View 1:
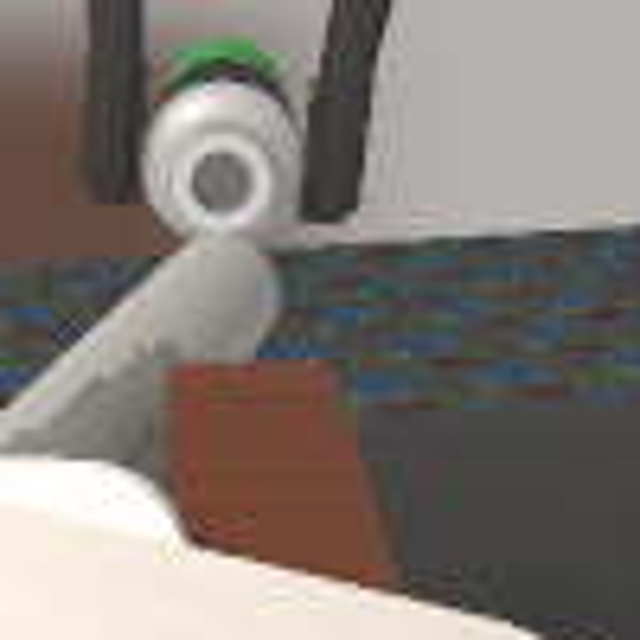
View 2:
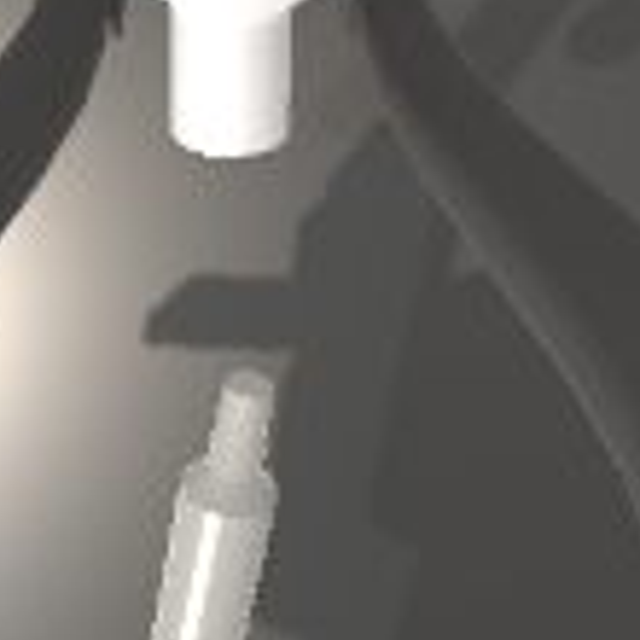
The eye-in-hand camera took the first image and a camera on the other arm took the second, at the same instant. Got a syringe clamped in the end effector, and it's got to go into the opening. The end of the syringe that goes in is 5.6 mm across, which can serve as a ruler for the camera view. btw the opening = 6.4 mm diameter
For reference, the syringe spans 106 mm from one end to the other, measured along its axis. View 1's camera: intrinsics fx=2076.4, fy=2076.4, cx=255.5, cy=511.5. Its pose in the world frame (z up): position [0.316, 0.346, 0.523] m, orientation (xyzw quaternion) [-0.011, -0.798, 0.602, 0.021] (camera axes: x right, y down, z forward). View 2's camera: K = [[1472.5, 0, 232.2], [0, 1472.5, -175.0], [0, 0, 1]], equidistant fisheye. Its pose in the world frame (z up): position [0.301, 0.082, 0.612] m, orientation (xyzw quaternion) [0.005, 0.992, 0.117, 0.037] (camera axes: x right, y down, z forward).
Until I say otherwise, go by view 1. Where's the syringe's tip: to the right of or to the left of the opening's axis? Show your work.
Tip at (242, 268), opening at (221, 183)
Gap along the axis ≈ 29.4 mm
Pushed straight in, it lands at (240, 222)
Its miss has a component of 18.5 px to the right
Scale that way ≈ 9.91 px/mm
Offset = 18.5 / 9.91 = 1.9 mm
So: Right

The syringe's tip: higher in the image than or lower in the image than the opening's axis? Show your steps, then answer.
Tip at (242, 268), opening at (221, 183)
Gap along the axis ≈ 29.4 mm
Pushed straight in, it lands at (240, 222)
Its miss has a component of 39.3 px toward the bottom of the picture
Scale that way ≈ 9.93 px/mm
Offset = 39.3 / 9.93 = 4.0 mm
So: Lower

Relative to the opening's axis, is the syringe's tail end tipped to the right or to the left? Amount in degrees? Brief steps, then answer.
Tip at (242, 268)
50 mm back along its center line: (139, 389)
If it were straight, that would be at (246, 393)
The difference has a component of 107.0 px to the left
At about 15.5 px/mm, that's 107.0 / 15.5 = 6.9 mm
Its tail end leans asin(6.9 / 50) = 8° that way, so its tip points to the right
So: Left, 8°

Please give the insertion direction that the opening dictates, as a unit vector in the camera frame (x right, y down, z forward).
[-0.01, -0.27, 0.96]

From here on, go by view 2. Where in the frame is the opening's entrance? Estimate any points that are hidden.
(230, 130)

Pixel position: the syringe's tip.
(249, 383)

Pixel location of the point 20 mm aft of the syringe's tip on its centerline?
(219, 533)

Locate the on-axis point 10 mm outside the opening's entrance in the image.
(228, 231)

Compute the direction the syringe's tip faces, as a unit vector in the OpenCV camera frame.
[0.15, -0.96, -0.24]

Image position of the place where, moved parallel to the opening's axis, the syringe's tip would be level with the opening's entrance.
(255, 112)
